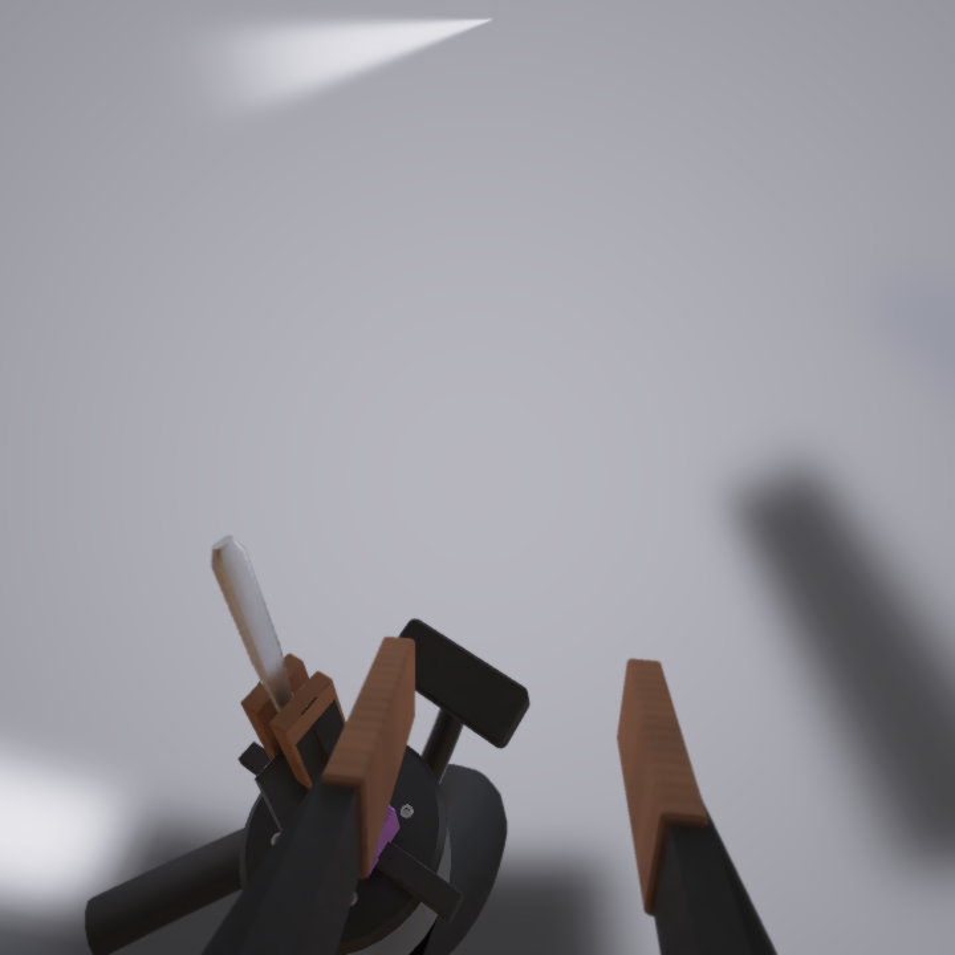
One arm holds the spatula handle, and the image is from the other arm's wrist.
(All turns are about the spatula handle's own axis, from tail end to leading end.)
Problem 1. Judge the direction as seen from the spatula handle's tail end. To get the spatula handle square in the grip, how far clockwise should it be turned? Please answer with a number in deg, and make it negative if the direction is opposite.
0

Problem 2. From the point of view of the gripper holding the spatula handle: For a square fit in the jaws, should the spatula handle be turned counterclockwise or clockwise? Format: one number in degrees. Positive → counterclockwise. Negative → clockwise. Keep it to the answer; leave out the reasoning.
0
